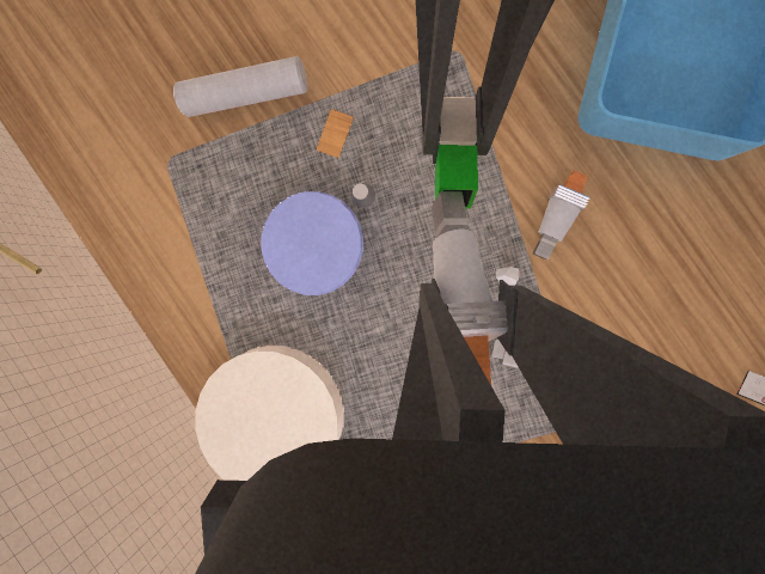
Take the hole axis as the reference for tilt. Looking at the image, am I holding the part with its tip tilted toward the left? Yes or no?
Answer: Yes
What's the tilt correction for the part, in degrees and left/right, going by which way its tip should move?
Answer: 7.4° right
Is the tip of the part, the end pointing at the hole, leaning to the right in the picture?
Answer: No
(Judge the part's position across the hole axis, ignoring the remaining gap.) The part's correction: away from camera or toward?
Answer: Away from the camera.
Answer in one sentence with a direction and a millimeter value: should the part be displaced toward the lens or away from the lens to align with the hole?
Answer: It should be displaced 2.2 mm away from the lens.
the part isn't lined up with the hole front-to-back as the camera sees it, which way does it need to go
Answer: back, away from the camera
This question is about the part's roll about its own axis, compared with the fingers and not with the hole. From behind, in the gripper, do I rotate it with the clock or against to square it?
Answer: against
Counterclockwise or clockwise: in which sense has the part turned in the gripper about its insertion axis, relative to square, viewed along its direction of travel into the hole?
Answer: Clockwise
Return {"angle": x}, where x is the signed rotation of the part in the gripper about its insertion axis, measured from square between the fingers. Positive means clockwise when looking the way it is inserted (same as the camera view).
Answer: {"angle": 11.4}
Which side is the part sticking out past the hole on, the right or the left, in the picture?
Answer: left
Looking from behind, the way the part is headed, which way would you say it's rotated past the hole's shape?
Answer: Clockwise.
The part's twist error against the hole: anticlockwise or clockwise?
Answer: The twist error is clockwise.
